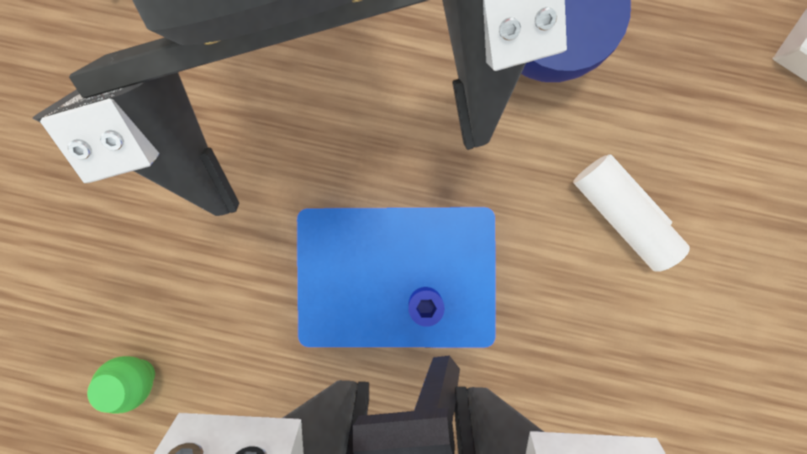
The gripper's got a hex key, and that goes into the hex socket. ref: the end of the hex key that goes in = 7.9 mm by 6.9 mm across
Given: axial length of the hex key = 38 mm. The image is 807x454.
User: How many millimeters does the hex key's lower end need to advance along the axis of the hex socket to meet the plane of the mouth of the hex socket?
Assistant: Unclear from nearly end-on: probably 56 to 75 mm. A look from the side would help.
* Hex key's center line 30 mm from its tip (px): (430, 424)
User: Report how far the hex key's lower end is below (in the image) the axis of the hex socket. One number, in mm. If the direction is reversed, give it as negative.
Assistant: 1.5
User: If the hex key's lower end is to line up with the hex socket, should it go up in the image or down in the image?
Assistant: Up
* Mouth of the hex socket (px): (426, 308)
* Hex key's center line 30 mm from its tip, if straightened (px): (455, 425)
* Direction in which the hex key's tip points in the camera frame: [0.17, -0.02, 0.98]
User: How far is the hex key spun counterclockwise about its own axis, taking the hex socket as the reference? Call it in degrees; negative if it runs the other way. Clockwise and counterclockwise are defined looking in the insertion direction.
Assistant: 9
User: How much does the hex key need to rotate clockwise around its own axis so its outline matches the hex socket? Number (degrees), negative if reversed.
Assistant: 9
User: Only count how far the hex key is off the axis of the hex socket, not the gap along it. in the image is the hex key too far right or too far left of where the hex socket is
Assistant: too far right
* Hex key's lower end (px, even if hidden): (443, 369)
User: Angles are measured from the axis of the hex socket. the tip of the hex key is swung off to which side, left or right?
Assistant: right
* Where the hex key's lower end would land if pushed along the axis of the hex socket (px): (431, 312)
